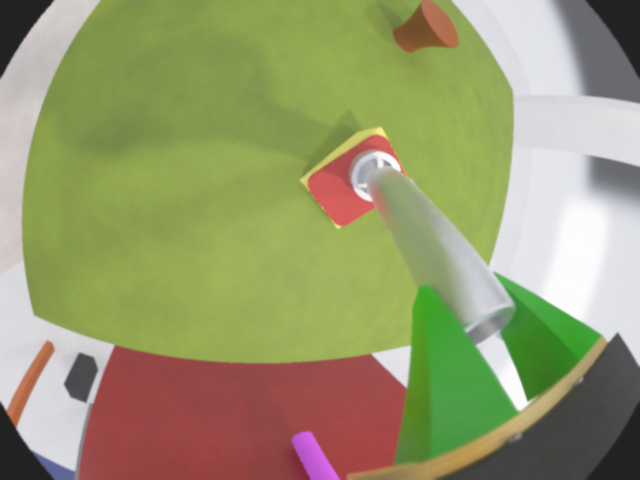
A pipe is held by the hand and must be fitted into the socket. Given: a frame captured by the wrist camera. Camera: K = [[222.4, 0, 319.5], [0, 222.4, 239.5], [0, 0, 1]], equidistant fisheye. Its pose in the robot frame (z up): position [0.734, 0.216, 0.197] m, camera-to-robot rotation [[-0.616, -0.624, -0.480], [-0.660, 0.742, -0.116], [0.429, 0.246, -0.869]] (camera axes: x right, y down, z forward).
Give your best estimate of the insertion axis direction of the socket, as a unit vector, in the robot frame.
[-0.03, -0.45, -0.89]

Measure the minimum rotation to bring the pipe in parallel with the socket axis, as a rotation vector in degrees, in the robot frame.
[3, 2, -1]

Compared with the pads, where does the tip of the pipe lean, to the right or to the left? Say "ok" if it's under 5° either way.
ok

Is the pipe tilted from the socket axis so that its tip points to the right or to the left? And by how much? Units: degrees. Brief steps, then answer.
Tip at (385,185)
50 mm back along its center line: (408,215)
If it were straight, that would be at (410,211)
The difference has a component of 1.3 px to the left
At about 1.39 px/mm, that's 1.3 / 1.39 = 0.9 mm
Its rear end leans asin(0.9 / 50) = 1° that way, so its tip points to the right
So: 1° right

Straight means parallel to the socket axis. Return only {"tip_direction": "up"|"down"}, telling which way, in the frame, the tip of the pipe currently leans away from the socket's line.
{"tip_direction": "up"}

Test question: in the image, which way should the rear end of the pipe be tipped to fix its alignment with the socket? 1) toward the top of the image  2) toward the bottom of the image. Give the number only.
1

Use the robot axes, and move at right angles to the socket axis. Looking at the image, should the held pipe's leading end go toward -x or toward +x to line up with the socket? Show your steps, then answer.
Move to the right ≈ -4.1 mm, along [-0.62, -0.69, 0.37]
Move toward the bottom of the picture ≈ -2.5 mm, along [-0.78, 0.56, -0.26]
x: -4.1 × -0.62 + -2.5 × -0.78 = 4.5 mm
So: +x

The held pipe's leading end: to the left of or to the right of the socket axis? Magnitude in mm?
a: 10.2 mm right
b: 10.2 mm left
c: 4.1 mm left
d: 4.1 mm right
d

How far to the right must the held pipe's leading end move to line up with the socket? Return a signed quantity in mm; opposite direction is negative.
-4.1

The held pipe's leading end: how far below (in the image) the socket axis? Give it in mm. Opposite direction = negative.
2.5

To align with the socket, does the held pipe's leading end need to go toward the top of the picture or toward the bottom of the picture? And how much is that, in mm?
2.5 mm up

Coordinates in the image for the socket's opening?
(377,177)

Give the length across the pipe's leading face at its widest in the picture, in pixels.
39

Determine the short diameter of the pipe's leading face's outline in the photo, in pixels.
35

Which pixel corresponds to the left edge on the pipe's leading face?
(366,184)

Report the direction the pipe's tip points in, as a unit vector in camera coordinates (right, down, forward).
[-0.04, -0.58, 0.81]

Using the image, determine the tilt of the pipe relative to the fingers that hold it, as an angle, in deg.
4

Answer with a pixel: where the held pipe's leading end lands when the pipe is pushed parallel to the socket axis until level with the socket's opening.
(381,180)
